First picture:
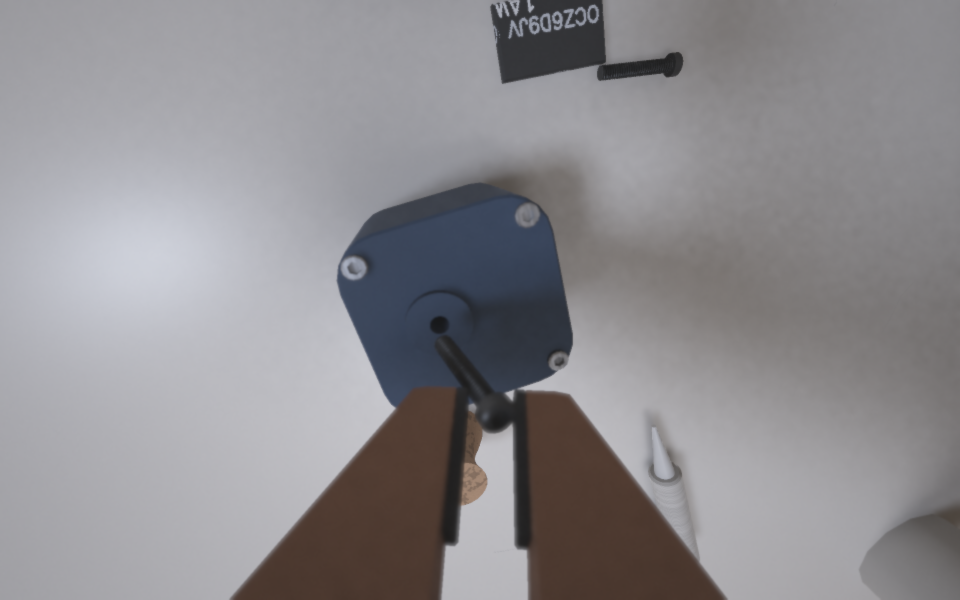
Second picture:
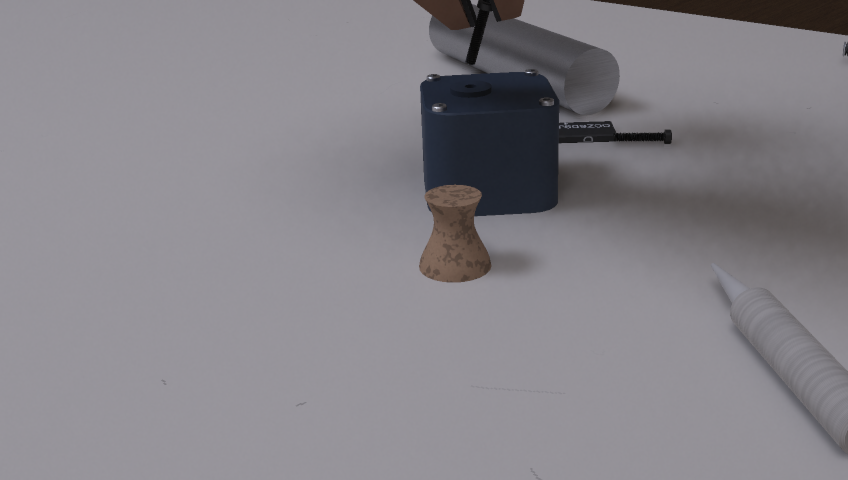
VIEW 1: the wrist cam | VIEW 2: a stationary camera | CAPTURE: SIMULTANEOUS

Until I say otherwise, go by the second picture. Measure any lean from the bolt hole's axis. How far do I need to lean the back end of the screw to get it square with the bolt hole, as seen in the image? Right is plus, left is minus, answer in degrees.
-16°
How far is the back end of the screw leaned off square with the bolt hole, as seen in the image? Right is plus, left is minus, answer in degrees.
16°
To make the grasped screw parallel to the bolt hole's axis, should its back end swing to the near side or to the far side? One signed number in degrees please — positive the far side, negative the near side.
8
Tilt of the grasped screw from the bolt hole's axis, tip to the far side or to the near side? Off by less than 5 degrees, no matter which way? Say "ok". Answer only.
far side
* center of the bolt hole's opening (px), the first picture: (439, 325)
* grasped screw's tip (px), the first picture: (442, 343)
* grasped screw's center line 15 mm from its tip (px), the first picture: (474, 384)
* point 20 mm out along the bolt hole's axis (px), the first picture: (447, 371)
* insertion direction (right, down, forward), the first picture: [-0.17, -0.35, 0.92]
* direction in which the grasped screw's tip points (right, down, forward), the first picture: [-0.45, -0.39, 0.81]
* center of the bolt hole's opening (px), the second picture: (470, 86)
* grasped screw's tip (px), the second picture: (470, 62)
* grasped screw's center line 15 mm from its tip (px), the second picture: (480, 24)
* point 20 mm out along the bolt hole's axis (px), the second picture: (469, 32)
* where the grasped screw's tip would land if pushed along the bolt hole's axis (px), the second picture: (470, 86)
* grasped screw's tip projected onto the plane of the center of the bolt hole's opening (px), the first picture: (439, 325)
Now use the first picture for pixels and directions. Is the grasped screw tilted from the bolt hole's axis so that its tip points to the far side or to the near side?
near side
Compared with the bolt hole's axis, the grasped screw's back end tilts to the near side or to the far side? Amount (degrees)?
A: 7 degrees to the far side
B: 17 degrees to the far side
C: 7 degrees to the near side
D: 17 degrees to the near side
A
